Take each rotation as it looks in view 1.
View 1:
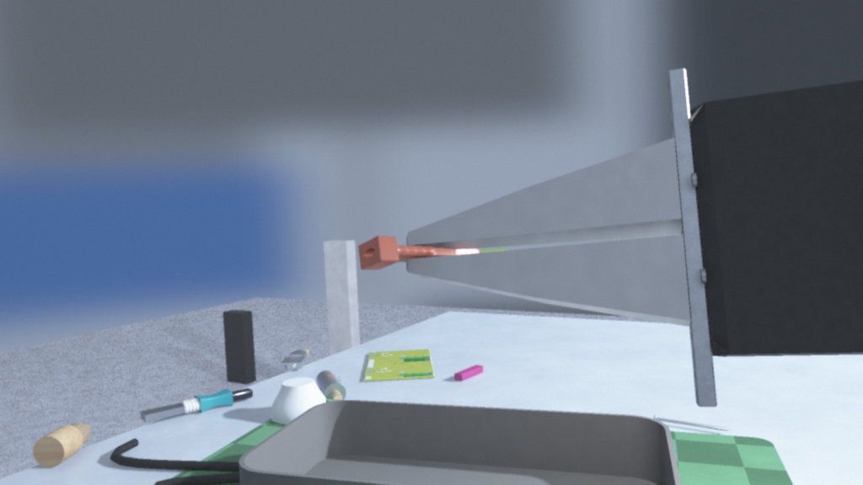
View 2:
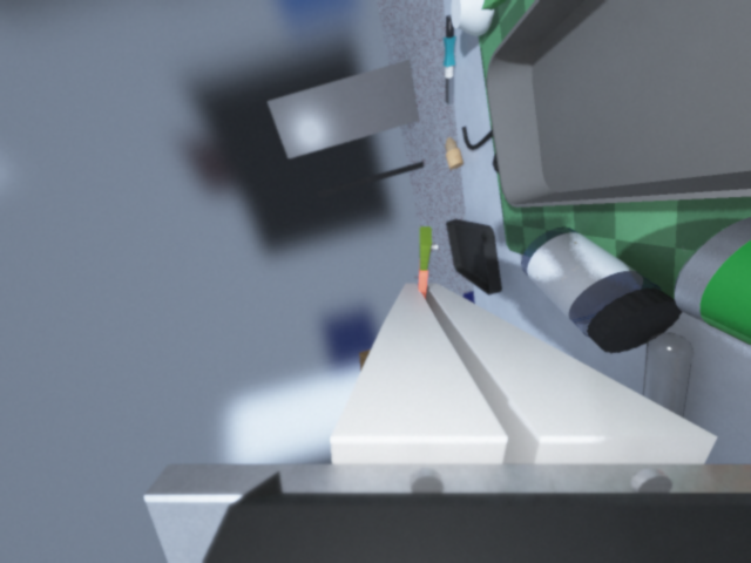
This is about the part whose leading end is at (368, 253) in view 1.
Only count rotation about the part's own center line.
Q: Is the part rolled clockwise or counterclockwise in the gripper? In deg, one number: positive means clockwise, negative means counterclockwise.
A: -6
